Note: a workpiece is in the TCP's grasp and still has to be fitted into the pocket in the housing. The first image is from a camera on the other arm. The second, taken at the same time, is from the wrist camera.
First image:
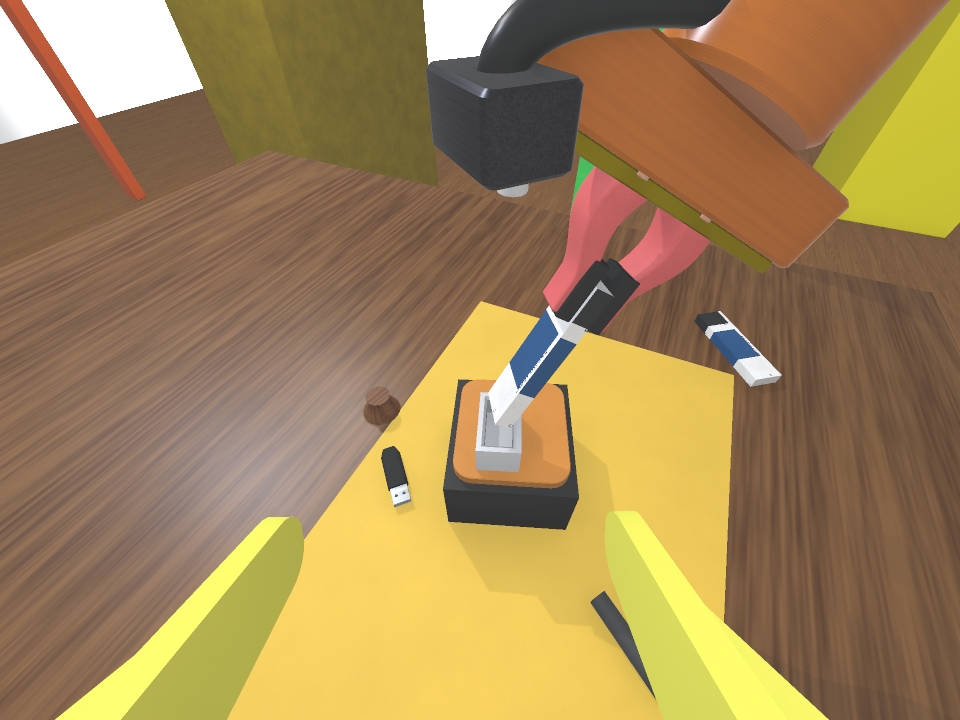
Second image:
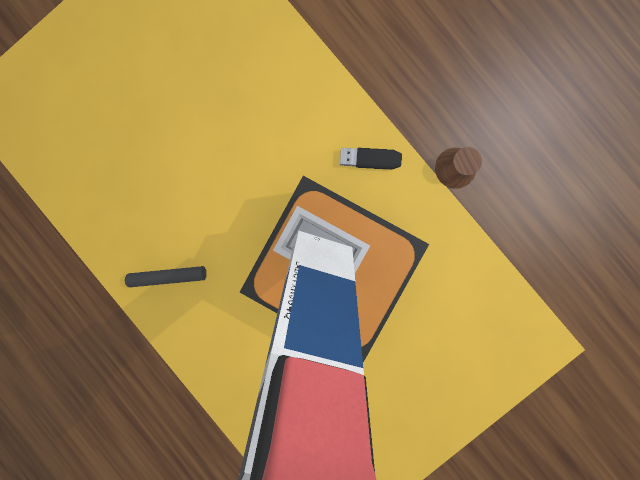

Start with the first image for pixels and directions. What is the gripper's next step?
Tilt the workpiece's tail end 27° left and 15° closer to the camera, pivoting on its leading end. Twist it 9° clockwise, as seen from its tail end. Then slide it straight in.
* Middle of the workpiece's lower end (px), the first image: [498, 410]
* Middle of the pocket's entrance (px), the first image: [499, 420]
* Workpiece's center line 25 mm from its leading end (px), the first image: [522, 378]
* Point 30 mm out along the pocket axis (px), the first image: [501, 387]
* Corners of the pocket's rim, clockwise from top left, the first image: [487, 398], [514, 399], [513, 445], [484, 444]
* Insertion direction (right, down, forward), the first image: [0.01, 0.68, 0.73]
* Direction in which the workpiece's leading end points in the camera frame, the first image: [-0.47, 0.73, 0.49]
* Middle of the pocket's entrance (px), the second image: [321, 248]
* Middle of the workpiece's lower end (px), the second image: [322, 247]
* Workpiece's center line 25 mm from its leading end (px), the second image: [319, 283]
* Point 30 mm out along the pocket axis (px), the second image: [319, 250]
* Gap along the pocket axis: 10 mm
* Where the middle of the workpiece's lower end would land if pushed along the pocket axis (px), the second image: [322, 246]
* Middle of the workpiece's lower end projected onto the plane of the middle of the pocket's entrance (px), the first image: [498, 420]
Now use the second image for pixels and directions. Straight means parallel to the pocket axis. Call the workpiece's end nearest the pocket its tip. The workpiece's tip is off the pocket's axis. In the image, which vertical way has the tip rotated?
Up
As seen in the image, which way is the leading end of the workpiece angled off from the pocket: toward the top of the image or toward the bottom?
top
